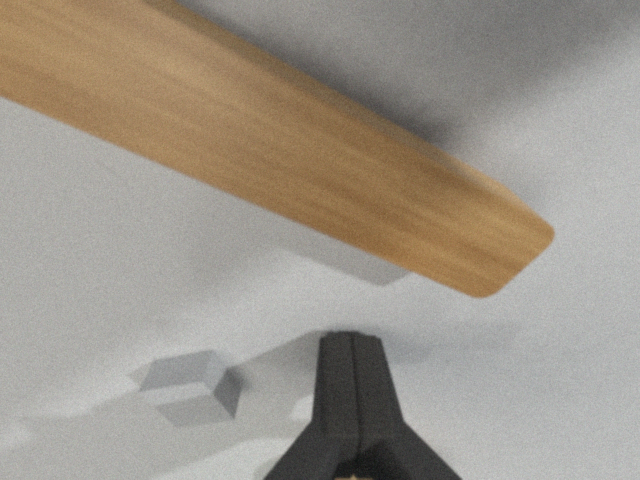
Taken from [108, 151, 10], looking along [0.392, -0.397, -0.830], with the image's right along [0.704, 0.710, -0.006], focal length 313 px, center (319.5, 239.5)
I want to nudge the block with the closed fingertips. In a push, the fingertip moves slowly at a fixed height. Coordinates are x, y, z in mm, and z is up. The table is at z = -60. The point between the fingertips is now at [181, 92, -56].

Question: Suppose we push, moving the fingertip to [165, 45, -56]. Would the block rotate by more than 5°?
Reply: Yes

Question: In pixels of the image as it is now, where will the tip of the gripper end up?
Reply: [228, 394]

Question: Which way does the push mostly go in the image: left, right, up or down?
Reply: left

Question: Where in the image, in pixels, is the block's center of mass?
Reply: [194, 389]
